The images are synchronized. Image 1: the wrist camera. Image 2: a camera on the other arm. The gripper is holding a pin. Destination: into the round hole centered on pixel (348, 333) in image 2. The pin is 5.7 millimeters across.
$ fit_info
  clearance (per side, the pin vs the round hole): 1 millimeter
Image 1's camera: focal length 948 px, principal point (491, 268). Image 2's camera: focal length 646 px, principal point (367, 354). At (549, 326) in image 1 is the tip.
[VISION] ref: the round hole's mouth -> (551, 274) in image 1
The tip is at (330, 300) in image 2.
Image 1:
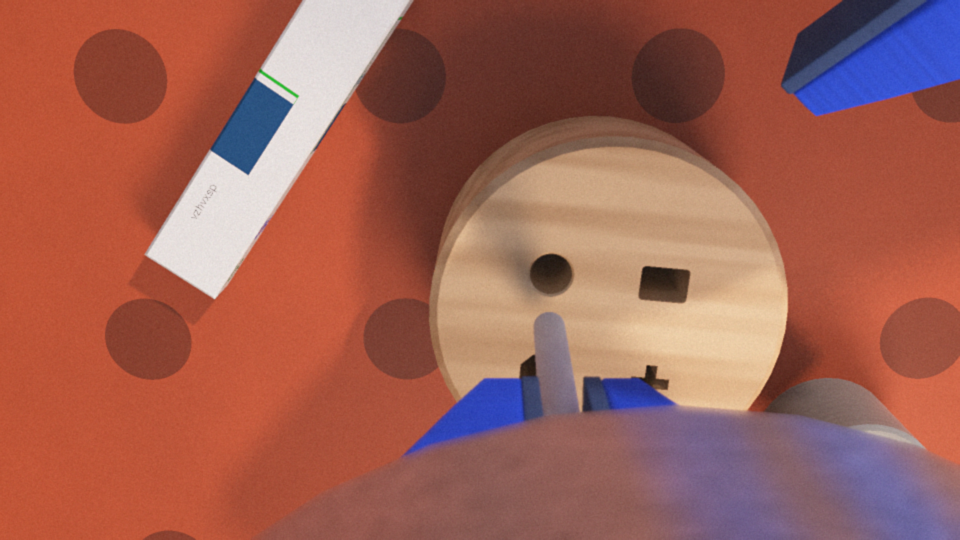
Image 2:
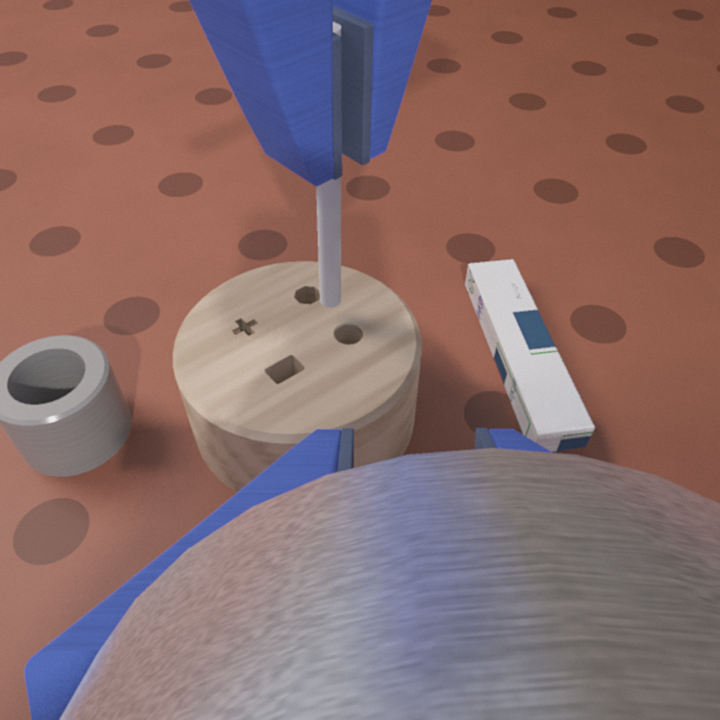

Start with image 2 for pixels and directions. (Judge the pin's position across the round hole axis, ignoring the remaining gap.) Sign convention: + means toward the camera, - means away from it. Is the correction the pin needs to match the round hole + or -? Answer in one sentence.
The correction is +.
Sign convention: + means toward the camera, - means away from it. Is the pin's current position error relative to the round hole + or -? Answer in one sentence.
The error is -.
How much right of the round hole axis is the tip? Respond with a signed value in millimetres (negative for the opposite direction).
-4.8
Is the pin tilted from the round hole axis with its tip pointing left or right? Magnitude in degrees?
left, 1°
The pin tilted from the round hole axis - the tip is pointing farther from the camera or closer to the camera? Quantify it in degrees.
0°
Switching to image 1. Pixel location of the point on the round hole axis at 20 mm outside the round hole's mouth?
(558, 308)
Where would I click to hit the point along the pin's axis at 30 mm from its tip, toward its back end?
(557, 391)
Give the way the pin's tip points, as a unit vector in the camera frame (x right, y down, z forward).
[0.02, -0.26, 0.96]
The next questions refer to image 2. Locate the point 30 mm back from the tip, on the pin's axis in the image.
(328, 207)
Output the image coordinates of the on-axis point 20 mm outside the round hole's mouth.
(348, 277)
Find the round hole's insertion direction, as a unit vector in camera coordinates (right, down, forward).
[-0.01, 0.67, 0.74]
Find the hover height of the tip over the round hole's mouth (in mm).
6.5 mm
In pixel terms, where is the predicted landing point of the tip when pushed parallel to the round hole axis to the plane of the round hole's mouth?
(331, 317)
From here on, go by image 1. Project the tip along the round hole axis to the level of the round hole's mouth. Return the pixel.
(547, 315)
